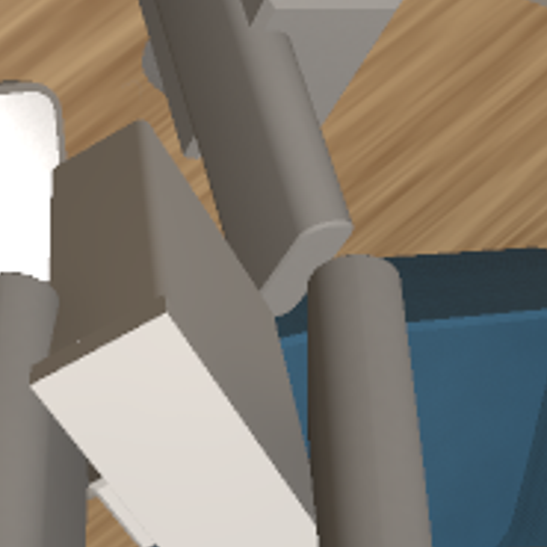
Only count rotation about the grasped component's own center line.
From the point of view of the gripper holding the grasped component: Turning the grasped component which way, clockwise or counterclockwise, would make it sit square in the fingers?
Clockwise
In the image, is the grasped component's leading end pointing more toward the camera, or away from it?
Away
